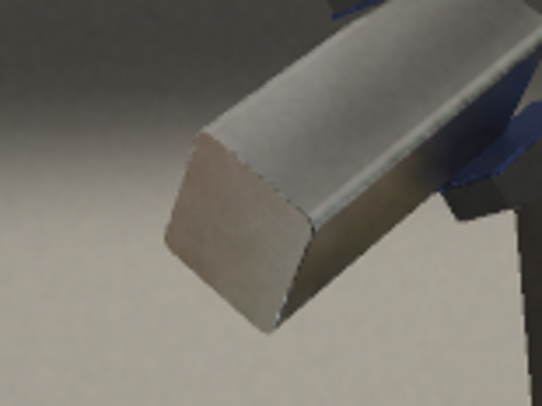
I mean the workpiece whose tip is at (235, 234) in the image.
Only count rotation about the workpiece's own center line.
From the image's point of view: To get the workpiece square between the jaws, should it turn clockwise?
yes
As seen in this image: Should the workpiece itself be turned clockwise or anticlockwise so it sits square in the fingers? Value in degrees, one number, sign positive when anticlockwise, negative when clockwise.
-31
